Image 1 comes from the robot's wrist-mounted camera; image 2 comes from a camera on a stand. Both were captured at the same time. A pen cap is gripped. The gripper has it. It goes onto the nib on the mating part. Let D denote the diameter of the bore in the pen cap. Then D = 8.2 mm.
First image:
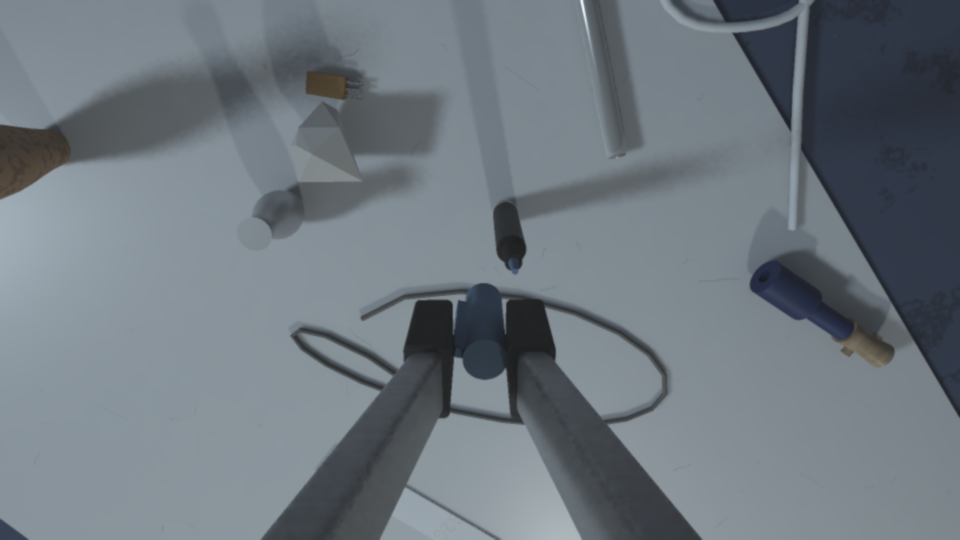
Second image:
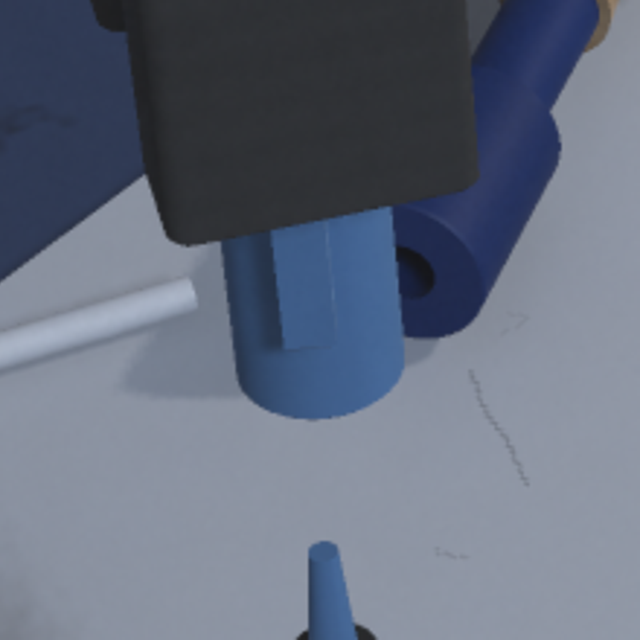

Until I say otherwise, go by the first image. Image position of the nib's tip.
(515, 271)
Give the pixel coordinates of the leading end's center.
(483, 299)
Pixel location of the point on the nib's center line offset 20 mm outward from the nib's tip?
(519, 296)
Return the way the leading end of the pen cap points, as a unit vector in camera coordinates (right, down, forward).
[0.00, -0.34, 0.94]
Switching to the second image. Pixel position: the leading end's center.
(321, 368)
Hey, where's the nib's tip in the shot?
(323, 551)
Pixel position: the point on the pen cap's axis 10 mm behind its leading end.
(306, 233)
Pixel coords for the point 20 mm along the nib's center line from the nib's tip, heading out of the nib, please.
(295, 306)
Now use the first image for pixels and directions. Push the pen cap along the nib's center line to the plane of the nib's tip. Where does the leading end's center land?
(483, 270)
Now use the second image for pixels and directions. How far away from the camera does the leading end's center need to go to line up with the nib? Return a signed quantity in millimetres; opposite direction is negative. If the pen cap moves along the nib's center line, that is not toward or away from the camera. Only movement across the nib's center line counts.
10
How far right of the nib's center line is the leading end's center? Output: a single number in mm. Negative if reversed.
1
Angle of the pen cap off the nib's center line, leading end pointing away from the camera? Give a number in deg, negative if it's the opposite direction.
0
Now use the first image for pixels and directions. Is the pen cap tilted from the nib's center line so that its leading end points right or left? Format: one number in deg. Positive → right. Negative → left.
0
